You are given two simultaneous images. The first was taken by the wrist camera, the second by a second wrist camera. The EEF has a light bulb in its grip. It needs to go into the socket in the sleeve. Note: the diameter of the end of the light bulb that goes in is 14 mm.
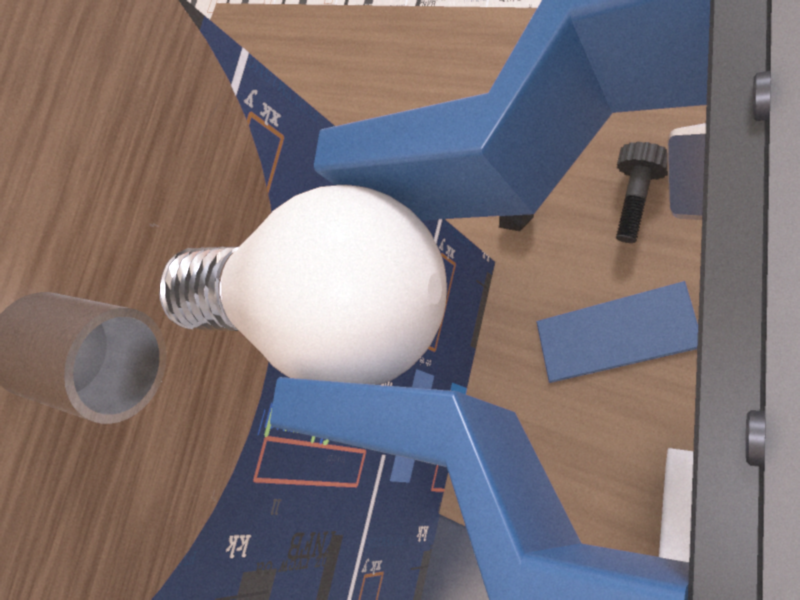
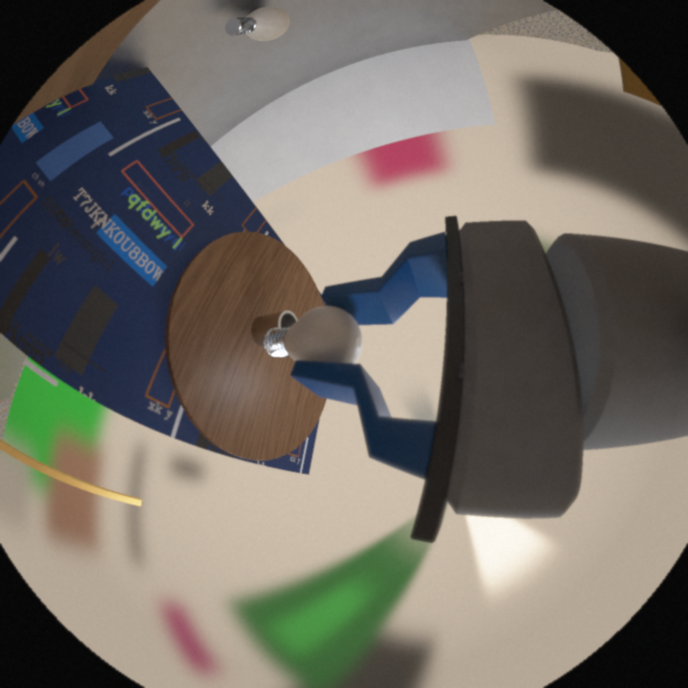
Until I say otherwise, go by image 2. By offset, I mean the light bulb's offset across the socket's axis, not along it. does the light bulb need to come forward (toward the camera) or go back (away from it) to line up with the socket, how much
back, 16.0 mm
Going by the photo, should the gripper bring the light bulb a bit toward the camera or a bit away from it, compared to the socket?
A bit away from the camera, 16.0 mm.
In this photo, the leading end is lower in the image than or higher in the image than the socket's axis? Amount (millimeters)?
6.5 mm lower
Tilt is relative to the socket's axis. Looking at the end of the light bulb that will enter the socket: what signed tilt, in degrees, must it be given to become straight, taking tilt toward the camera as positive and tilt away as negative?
4°
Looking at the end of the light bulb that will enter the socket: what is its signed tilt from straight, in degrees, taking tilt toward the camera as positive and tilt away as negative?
-4°
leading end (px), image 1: (189,289)
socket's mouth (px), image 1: (119,365)
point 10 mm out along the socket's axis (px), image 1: (161,377)
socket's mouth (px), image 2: (289,326)
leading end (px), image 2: (273,341)
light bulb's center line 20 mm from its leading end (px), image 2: (304,342)
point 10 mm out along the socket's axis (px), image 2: (304,324)
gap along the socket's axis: 0.9 mm
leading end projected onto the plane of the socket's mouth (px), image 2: (272,342)
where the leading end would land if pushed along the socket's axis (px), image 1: (185,288)
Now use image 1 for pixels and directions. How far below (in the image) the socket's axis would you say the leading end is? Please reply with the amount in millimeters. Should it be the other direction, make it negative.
-14.6
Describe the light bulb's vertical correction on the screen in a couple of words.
Move it down
